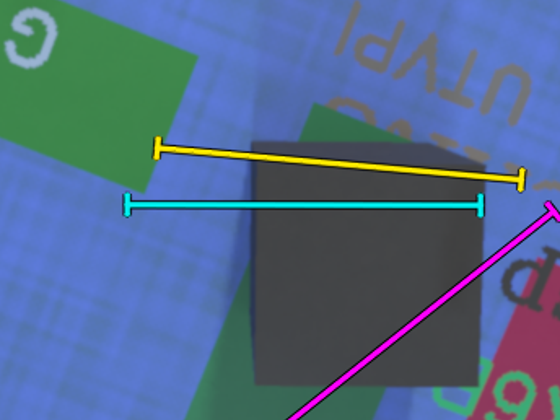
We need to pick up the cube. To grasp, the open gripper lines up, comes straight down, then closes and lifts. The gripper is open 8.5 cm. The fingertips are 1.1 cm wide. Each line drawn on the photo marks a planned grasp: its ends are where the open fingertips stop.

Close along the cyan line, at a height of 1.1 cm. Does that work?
Yes.
